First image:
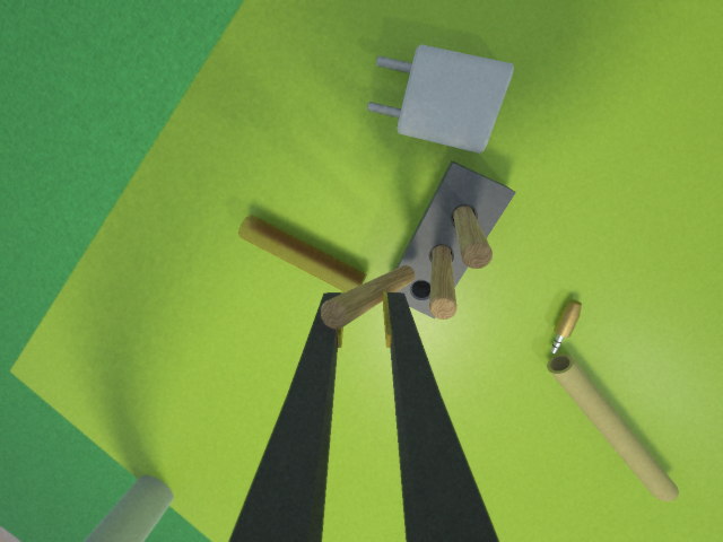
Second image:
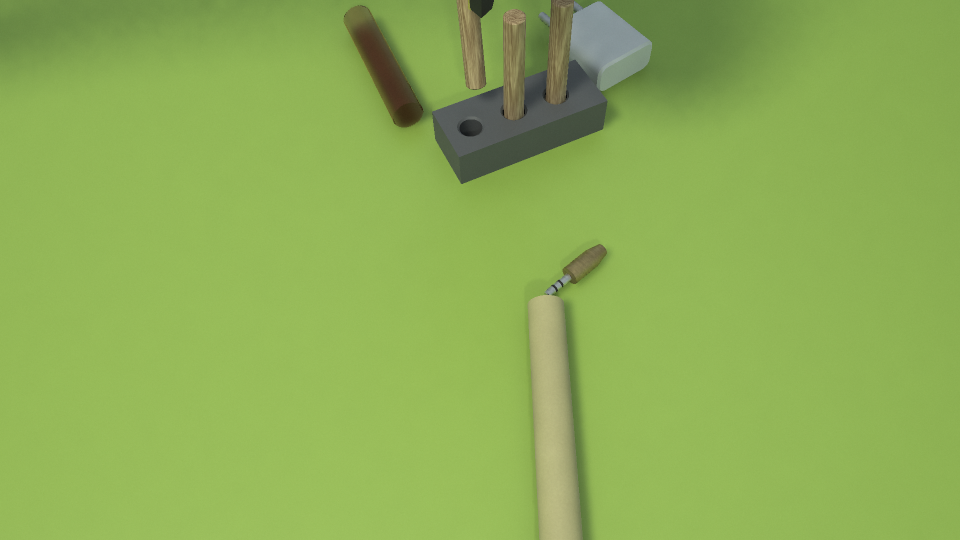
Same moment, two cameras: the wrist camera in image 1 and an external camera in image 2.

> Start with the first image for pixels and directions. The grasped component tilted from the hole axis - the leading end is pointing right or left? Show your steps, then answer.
Leading end at [406, 274]
50 mm back along its center line: [360, 299]
If it were straight, that would be at [393, 329]
The difference has a component of 36.4 px left
At about 2.76 px/mm, that's 36.4 / 2.76 = 13.2 mm
Its back end leans asin(13.2 / 50) = 15° that way, so its leading end points right
Final answer: Right
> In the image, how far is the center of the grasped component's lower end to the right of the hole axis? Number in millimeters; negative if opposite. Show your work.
Leading end at [406, 274], hole at [421, 290]
Gap along the axis ≈ 10.9 mm
Pushed straight in, it lands at [407, 266]
Its miss has a component of 17.2 px left
Scale that way ≈ 1.86 px/mm
Offset = 17.2 / 1.86 = 9.2 mm
Final answer: -9.2
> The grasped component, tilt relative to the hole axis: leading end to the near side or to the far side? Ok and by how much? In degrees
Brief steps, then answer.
Leading end at [406, 274]
50 mm back along its center line: [360, 299]
If it were straight, that would be at [393, 329]
The difference has a component of 19.7 px to the near side
At about 2.37 px/mm, that's 19.7 / 2.37 = 8.3 mm
Its back end leans asin(8.3 / 50) = 10° that way, so its leading end points to the far side
Final answer: Far side, 10 degrees
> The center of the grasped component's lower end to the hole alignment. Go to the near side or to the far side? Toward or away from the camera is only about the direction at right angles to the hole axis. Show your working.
The first image: leading end at [406, 274], hole at [421, 290]
The second image: leading end at [476, 85], hole at [470, 126]
Let g be the gap along the axis, d the offset away from the first image's camera, and s the offset to the right in the first image
s ≈ -9.2 mm
In the first image it looks -6.9 mm out along the axis: 0.44 g + 0.89 d + 0.05 s = -6.9
In the second image it looks 18.5 mm out along the axis: 0.68 g - 0.47 d - 0.56 s = 18.5
Solving: g = 10.9 mm, d = -12.6 mm
Final answer: Far side
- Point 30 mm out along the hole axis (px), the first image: [418, 318]
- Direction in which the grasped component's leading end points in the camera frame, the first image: [0.45, -0.16, 0.88]
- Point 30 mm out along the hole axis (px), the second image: [467, 78]
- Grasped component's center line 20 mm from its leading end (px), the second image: [472, 45]
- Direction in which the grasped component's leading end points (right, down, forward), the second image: [0.09, 0.77, 0.64]
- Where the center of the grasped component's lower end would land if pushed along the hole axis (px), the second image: [477, 102]
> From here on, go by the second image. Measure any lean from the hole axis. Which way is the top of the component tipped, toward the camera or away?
away
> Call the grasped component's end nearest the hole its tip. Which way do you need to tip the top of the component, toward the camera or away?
toward
